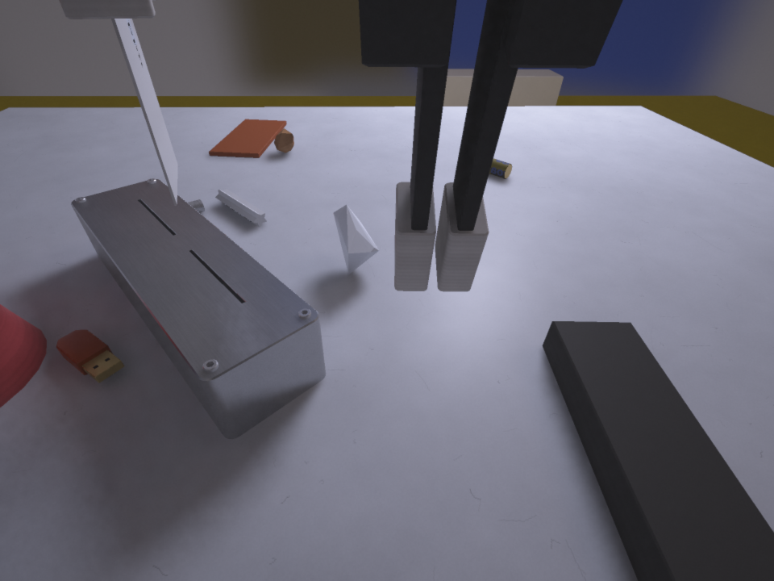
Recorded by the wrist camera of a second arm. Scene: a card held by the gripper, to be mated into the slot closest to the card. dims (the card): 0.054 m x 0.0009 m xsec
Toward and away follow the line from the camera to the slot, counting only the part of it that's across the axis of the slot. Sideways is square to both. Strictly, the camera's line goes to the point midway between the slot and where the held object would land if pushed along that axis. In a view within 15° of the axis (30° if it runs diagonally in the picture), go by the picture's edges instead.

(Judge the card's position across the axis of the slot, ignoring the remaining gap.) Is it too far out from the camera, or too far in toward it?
Too far out from the camera, 14.7 mm.

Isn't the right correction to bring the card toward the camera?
Yes

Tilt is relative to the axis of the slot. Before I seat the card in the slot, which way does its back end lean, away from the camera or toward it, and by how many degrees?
Away from the camera, by 5 degrees.

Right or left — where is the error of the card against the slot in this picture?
Left
